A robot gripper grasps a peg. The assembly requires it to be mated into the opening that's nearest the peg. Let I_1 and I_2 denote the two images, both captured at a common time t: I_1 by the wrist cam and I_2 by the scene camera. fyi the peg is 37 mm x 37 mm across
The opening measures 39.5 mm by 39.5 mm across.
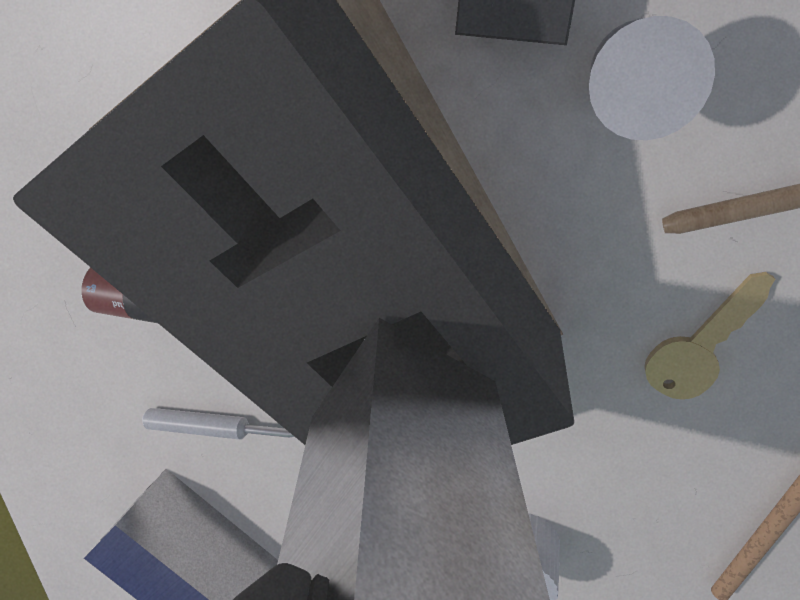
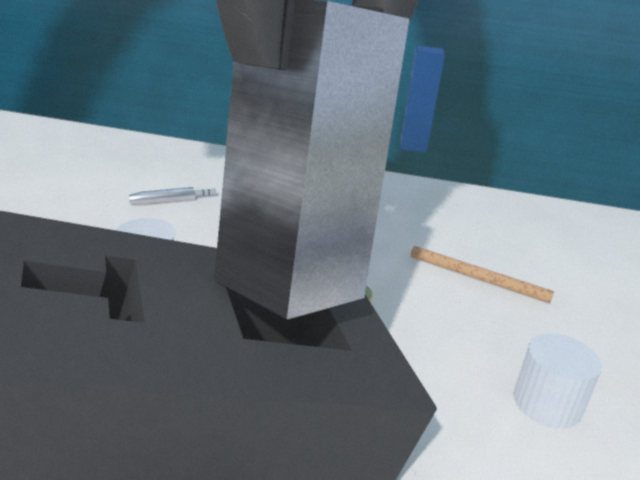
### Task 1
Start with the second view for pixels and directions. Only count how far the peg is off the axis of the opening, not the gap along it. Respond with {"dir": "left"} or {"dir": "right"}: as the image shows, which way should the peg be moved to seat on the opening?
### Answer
{"dir": "right"}
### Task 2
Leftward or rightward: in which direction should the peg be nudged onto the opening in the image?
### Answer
Rightward
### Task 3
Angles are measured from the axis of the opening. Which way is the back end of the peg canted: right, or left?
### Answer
It's canted left.
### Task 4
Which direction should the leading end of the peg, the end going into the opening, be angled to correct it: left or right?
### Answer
left
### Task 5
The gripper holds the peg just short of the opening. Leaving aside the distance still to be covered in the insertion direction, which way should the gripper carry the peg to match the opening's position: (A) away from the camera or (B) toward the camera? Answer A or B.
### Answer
B
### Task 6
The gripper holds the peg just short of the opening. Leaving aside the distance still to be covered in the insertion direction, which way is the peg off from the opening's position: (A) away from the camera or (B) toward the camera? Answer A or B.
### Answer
A
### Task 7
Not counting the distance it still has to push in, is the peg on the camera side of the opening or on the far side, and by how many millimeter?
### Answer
On the far side, 1.0 mm.
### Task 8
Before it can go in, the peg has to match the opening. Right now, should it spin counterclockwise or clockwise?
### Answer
clockwise
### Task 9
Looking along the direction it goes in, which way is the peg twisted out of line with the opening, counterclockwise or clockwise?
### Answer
It's twisted 24° counterclockwise out of line.
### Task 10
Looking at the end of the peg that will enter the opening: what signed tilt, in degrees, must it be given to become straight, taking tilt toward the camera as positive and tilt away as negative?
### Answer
-7°
